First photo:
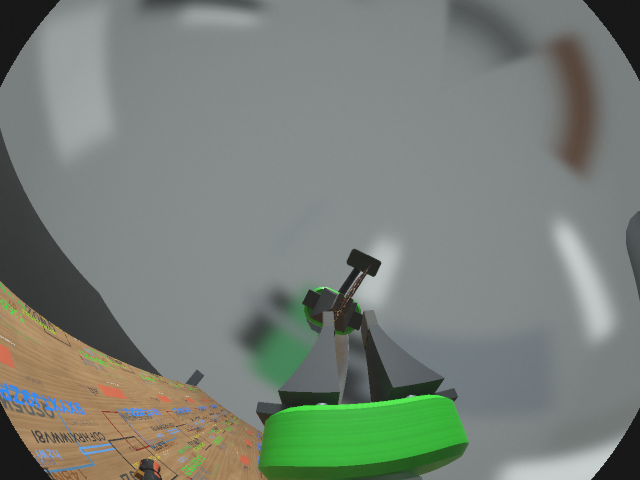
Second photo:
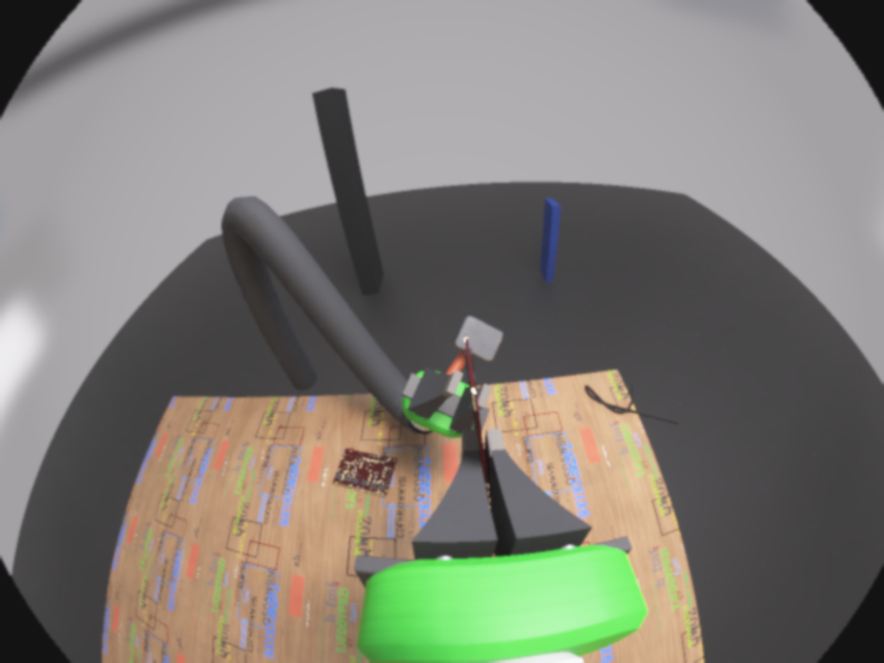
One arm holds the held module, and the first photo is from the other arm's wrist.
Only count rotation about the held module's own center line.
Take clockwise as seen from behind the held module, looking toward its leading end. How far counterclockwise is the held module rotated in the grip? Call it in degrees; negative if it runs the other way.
8.9
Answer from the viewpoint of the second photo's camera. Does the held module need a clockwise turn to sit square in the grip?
Yes
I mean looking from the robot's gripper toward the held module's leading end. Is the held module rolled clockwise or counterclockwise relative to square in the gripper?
Counterclockwise
